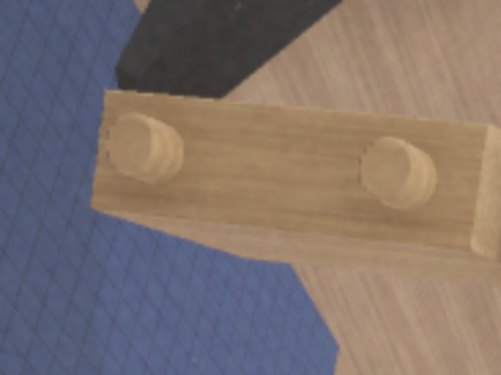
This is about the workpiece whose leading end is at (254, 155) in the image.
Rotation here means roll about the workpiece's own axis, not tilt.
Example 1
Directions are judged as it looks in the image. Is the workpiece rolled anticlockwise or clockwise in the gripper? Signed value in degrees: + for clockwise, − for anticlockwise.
-15

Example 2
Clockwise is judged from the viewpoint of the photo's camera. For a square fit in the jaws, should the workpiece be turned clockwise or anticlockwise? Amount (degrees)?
15 degrees clockwise

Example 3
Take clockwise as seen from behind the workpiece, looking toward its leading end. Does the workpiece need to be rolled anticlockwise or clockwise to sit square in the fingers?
Anticlockwise
